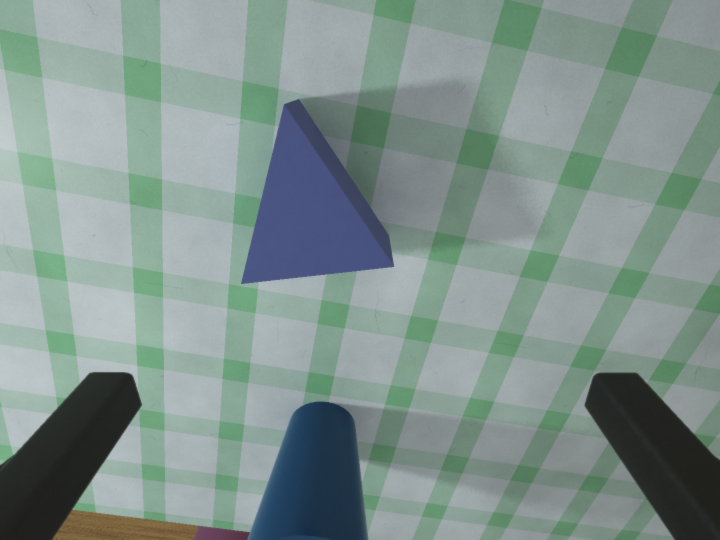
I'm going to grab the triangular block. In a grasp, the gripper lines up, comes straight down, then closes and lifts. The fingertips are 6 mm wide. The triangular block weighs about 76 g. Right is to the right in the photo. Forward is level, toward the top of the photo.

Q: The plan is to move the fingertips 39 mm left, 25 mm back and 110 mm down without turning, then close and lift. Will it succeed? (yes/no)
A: no
